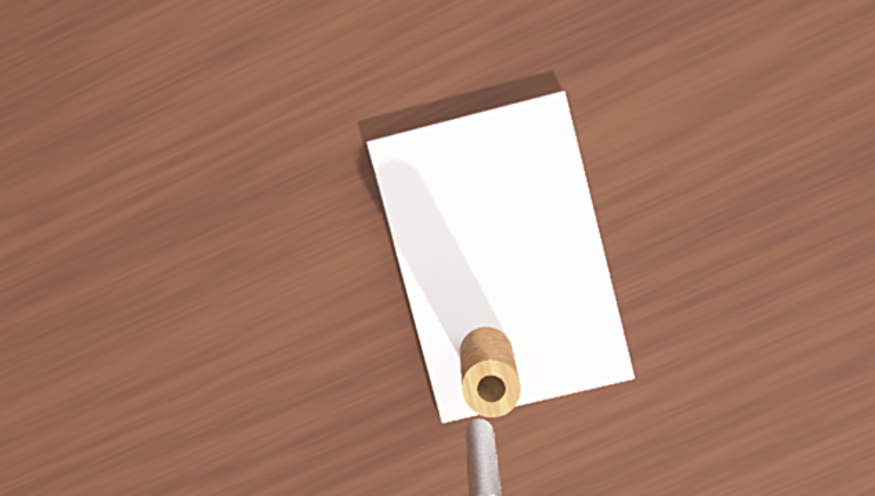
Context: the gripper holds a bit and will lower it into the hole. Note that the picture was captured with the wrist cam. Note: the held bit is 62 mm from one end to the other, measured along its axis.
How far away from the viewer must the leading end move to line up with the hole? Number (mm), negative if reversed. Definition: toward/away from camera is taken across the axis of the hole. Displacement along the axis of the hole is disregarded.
1
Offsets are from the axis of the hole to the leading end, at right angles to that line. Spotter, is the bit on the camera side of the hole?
Yes
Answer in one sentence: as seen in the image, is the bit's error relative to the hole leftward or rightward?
Its error is leftward.
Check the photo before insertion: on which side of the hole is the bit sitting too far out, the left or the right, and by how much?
The left, 3 mm
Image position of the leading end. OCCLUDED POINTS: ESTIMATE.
[479, 431]
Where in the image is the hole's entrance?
[491, 388]
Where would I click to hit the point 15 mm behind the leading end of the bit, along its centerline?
[482, 470]
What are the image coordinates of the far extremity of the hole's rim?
[493, 402]
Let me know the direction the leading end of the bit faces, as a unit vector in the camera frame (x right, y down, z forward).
[0.06, -0.14, 0.99]
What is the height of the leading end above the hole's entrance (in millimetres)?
22
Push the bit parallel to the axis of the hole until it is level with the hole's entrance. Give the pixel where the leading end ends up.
[474, 383]
